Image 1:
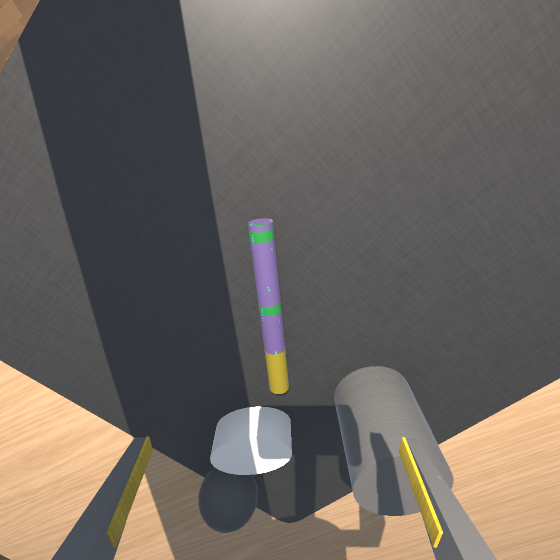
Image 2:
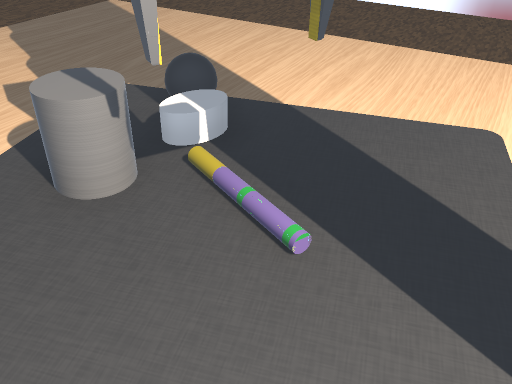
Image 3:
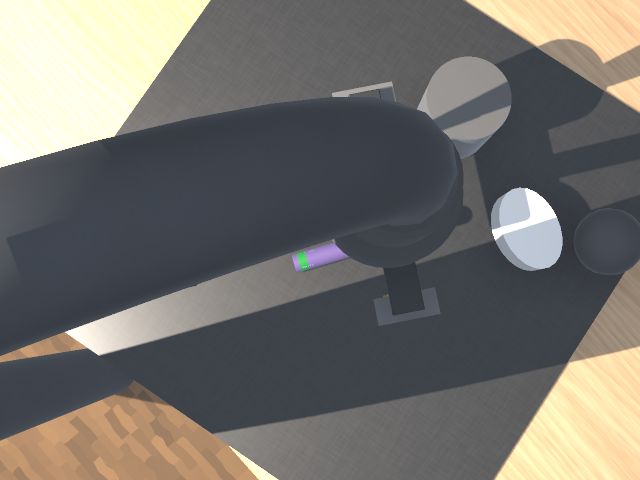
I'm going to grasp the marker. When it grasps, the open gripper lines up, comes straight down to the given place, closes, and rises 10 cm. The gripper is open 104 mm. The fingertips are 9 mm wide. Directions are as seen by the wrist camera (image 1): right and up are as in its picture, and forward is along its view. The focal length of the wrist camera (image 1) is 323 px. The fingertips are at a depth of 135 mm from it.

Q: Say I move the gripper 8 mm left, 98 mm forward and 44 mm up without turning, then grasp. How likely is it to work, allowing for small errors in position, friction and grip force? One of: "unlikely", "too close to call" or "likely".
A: too close to call

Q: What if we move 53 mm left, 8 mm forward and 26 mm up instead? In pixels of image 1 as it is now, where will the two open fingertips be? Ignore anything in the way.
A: [38, 375] and [273, 376]

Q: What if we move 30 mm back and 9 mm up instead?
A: [115, 463] and [433, 463]

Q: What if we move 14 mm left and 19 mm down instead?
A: [117, 487] and [365, 488]

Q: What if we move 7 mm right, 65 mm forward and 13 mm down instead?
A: [204, 410] and [371, 411]

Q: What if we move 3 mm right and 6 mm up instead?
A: [159, 429] and [407, 430]

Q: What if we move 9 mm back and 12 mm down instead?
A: [142, 486] and [408, 487]

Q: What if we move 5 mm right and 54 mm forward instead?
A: [196, 396] and [374, 397]

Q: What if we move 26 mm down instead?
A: [151, 504] and [400, 505]
